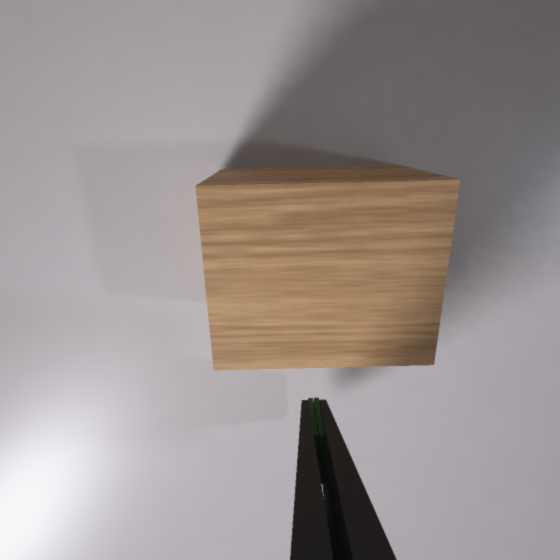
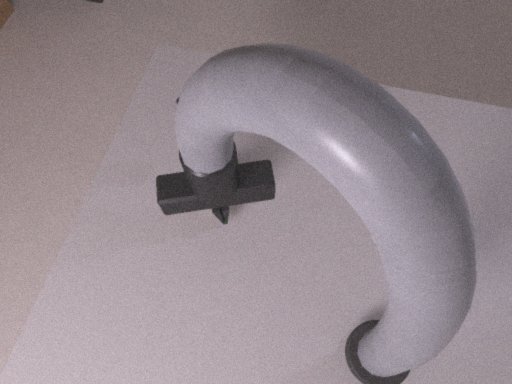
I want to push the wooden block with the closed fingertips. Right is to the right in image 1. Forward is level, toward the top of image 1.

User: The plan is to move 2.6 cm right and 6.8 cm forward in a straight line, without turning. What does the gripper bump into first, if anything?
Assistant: The wooden block
